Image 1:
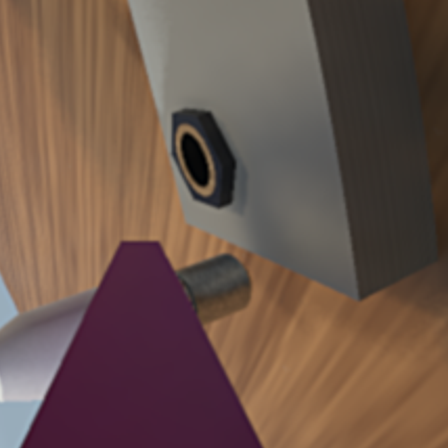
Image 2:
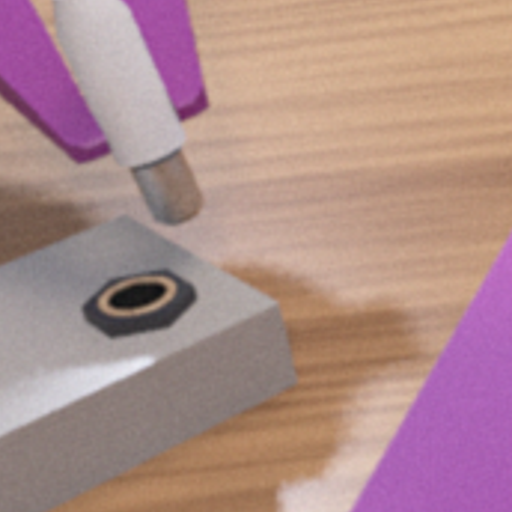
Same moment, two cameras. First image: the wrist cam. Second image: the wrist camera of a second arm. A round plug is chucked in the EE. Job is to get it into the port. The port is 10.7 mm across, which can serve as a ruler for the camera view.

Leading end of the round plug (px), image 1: [238, 279]
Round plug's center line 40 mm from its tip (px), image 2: [89, 16]
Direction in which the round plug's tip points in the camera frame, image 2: [0.28, 0.81, 0.51]
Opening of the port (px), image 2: [137, 295]
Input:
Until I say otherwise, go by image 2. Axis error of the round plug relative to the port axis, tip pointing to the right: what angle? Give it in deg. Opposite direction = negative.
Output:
9
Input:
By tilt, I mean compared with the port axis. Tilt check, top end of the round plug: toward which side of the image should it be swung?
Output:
Right
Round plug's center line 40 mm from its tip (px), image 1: [24, 360]
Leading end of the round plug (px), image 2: [182, 216]
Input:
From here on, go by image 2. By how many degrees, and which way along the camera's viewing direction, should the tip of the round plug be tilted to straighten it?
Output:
5° away from the camera
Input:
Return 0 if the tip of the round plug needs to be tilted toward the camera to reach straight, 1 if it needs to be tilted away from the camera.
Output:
1
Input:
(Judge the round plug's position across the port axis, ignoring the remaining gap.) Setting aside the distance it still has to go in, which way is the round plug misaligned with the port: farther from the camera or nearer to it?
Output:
Farther
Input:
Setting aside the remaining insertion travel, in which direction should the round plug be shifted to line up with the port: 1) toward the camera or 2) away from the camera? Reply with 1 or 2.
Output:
1
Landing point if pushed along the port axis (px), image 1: [256, 271]
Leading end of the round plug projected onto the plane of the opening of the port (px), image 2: [187, 234]
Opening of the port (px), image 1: [194, 160]
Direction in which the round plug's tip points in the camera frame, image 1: [0.84, -0.30, 0.44]
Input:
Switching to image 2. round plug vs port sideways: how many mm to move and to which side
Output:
11.5 mm, left
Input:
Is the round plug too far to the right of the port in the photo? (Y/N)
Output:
Y
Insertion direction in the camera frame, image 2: [0.11, 0.83, 0.55]
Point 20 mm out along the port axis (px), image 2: [107, 193]
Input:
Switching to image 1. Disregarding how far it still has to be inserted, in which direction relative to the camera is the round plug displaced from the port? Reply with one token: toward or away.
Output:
toward
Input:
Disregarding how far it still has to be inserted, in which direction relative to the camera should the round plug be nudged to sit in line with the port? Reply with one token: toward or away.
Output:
away
